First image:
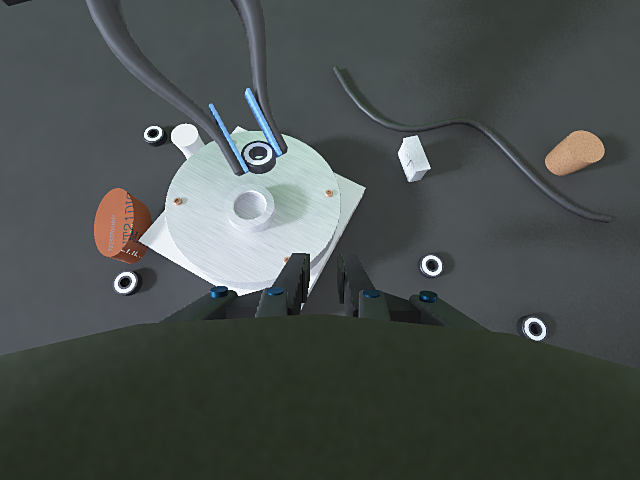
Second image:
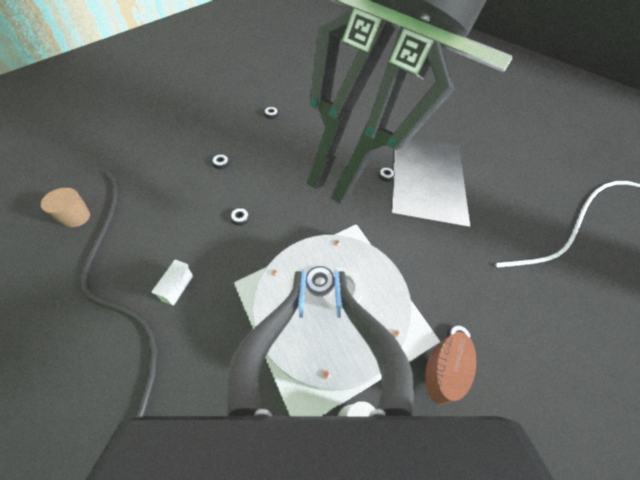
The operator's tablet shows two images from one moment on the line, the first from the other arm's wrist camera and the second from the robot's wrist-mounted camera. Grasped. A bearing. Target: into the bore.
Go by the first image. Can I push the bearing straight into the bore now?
No. Swing the bearing's rear end 2.2° towards the camera, pivoting on its leading end. Move the bearing 12 mm left and 11 mm towards the camera. Then push it straight in.
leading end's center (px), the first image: (259, 160)
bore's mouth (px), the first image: (249, 204)
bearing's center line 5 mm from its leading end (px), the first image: (258, 154)
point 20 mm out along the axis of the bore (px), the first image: (243, 186)
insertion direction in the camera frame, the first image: [-0.07, 0.37, 0.92]
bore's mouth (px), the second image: (341, 286)
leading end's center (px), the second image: (320, 282)
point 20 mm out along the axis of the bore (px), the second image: (342, 274)
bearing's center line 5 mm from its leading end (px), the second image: (319, 279)
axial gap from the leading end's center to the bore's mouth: 24 mm
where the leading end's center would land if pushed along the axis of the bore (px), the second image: (320, 296)
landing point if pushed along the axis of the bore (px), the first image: (264, 185)
